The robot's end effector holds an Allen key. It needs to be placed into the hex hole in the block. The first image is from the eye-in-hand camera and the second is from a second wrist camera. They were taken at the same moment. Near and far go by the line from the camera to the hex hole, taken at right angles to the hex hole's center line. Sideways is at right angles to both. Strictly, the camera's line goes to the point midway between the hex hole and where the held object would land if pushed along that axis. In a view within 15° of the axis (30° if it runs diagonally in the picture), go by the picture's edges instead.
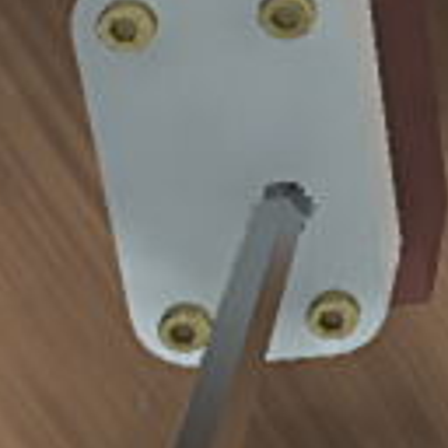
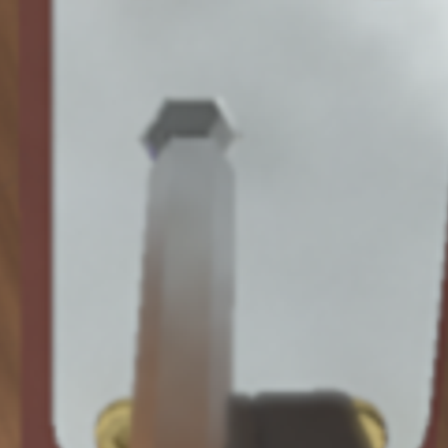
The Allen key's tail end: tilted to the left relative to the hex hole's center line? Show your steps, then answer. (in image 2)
Tip at [192, 169]
30 mm back along its center line: [182, 416]
If it were straight, that would be at [213, 403]
The difference has a component of 33.1 px to the left
At about 18.39 px/mm, that's 33.1 / 18.39 = 1.8 mm
Its tail end leans asin(1.8 / 30) = 3° that way, so its tip points to the right
Answer: Yes
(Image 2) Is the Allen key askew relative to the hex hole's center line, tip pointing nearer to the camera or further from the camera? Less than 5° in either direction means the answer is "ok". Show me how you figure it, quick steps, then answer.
Tip at [192, 169]
30 mm back along its center line: [182, 416]
If it were straight, that would be at [213, 403]
The difference has a component of 11.0 px further from the camera
At about 15.89 px/mm, that's 11.0 / 15.89 = 0.7 mm
Its tail end leans asin(0.7 / 30) = 1° that way, so its tip points nearer to the camera
Answer: ok
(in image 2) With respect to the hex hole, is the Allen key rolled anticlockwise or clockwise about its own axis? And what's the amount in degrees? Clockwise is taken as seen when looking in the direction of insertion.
0°
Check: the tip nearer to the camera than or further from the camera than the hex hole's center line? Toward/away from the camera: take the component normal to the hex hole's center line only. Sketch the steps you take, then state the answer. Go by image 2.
Image 2: tip at [192, 169], hex hole at [191, 138]
Image 1: tip at [276, 218], hex hole at [284, 207]
Let g be the gap along the axis, d the offset away from image 2's camera, and s the offset to the right in image 2
s ≈ -0.1 mm
In image 2 it looks 2.0 mm out along the axis: 0.41 g + 0.91 d = 2.0
In image 1 it looks 1.1 mm out along the axis: 0.61 g - 0.68 d + 0.42 s = 1.1
Solving: g = 2.9 mm, d = 0.9 mm
Answer: Further
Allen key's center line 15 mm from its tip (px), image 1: [245, 319]
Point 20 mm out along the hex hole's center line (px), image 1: [230, 350]
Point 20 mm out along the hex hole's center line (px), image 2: [204, 280]
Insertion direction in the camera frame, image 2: [0.00, -0.55, 0.83]
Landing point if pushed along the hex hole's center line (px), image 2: [190, 151]
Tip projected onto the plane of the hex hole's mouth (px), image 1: [283, 200]
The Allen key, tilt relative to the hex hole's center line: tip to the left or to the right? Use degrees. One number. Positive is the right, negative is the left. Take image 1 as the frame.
-2
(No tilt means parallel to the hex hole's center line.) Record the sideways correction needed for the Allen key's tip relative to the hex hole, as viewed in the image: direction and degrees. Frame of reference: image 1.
Right, 2°
